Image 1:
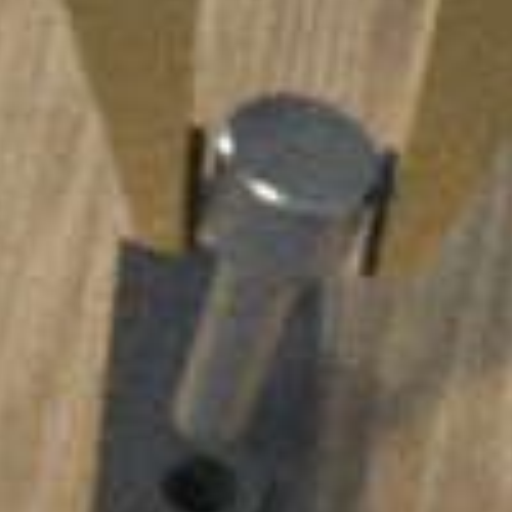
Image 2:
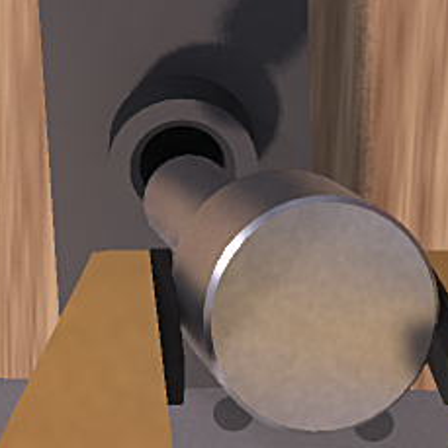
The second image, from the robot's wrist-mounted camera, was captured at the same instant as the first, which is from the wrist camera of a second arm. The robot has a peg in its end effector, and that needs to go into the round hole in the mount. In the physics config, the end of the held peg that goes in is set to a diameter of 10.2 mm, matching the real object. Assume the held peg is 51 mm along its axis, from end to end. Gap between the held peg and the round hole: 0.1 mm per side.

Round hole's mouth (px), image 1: (203, 483)
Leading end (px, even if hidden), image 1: (206, 422)
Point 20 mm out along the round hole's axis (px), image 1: (203, 412)
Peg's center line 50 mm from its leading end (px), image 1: (302, 151)
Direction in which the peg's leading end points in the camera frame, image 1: [-0.21, 0.51, 0.83]
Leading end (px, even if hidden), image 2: (186, 198)
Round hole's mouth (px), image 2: (182, 169)
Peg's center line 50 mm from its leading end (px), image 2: (322, 315)
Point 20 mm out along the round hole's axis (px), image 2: (184, 239)
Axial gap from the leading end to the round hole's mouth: 13.7 mm
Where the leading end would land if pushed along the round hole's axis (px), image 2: (184, 152)
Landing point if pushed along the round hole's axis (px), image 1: (206, 470)

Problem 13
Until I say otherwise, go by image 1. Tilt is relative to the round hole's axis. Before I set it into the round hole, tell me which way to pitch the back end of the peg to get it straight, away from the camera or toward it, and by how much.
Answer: Toward the camera by 10.9°

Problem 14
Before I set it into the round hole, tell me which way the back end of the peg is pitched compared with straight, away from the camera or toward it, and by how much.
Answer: Away from the camera by 10.9°

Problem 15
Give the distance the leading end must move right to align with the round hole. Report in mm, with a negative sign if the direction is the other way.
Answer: -0.5

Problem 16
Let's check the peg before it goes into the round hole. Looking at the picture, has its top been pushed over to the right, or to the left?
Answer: Right

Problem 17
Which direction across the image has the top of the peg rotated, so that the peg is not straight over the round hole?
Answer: Right

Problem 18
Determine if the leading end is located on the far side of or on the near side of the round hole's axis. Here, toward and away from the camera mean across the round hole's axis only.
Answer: Far side
